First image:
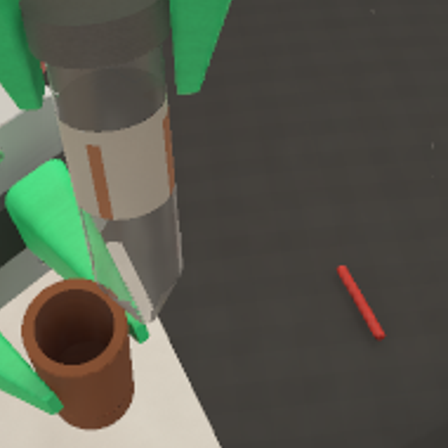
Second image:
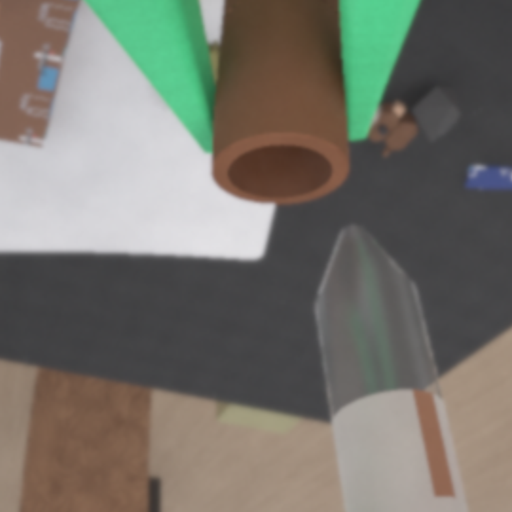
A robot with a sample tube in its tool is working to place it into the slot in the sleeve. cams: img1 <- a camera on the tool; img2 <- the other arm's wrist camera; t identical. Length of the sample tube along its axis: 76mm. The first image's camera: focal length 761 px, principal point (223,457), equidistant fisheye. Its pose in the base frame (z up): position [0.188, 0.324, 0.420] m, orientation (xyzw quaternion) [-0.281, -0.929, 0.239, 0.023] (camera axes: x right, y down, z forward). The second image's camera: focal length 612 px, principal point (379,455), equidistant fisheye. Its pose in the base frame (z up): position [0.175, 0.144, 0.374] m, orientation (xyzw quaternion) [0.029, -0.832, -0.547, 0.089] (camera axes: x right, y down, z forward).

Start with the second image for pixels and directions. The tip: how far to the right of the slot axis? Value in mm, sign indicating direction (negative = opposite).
13
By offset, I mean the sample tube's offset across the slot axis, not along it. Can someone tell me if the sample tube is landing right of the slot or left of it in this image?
It's landing right of it.
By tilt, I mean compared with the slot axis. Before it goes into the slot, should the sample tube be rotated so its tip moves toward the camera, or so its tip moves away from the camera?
It should be rotated so its tip moves toward the camera.
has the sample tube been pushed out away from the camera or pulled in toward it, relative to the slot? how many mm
pushed out away from the camera, 10 mm
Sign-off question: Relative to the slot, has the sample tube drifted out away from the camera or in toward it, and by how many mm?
Out away from the camera, 10 mm
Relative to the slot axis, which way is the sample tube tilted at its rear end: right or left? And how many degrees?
right, 5 degrees
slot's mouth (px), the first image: (73,326)
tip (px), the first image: (146,315)
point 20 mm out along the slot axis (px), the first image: (63,289)
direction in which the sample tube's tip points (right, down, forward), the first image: [0.02, 0.45, 0.89]
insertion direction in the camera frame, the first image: [-0.08, 0.21, 0.98]
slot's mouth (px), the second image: (280,173)
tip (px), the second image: (353,232)
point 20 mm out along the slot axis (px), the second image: (281,278)
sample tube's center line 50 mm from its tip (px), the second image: (402,492)
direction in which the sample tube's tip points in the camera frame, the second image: [-0.17, -0.93, 0.34]
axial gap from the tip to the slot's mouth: 7 mm
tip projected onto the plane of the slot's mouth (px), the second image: (350,197)
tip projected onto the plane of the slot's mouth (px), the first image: (146,328)
